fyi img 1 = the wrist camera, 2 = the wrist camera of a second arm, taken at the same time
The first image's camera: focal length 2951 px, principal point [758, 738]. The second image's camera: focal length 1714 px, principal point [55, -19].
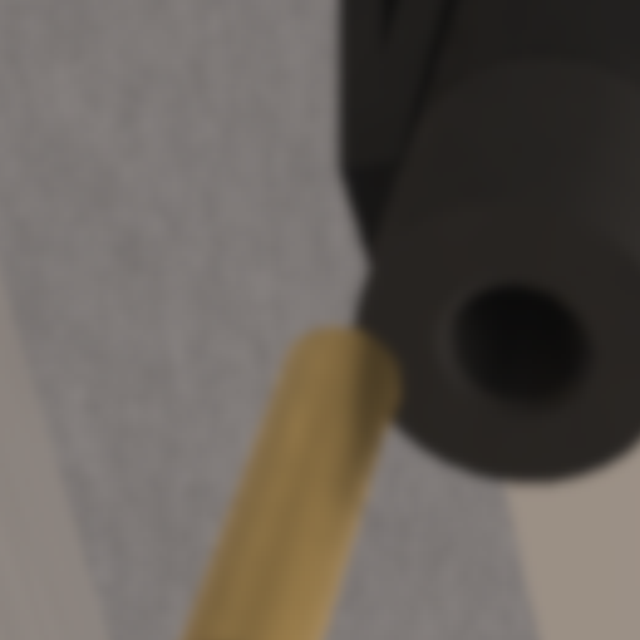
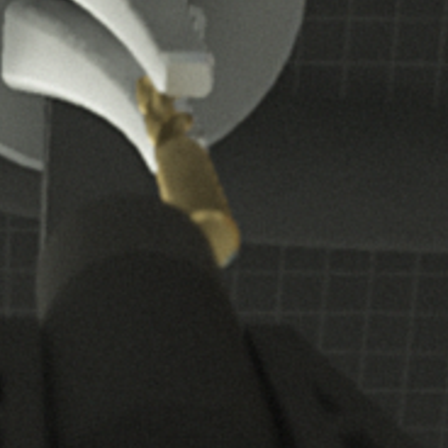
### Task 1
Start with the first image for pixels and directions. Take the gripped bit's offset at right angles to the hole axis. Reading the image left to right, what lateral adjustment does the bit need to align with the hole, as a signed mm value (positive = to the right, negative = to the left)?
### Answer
+8 mm
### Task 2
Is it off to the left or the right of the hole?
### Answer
left
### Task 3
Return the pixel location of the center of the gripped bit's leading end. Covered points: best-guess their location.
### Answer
[343, 371]
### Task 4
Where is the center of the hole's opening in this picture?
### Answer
[515, 348]
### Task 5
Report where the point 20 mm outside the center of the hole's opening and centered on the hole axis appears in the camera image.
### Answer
[460, 564]
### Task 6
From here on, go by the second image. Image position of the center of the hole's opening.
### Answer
[128, 280]
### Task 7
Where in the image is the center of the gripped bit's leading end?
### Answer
[208, 242]
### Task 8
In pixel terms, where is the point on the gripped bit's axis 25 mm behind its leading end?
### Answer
[184, 170]
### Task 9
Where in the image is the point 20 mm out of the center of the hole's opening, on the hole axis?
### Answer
[116, 216]
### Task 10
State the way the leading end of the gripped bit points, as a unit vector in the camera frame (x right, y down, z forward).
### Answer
[0.02, 0.18, -0.98]
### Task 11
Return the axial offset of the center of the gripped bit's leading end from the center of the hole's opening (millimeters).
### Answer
4
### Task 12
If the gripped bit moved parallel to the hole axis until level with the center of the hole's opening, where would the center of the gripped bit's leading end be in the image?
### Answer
[213, 257]
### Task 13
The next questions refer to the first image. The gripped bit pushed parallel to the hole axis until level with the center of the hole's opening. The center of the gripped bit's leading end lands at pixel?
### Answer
[358, 327]
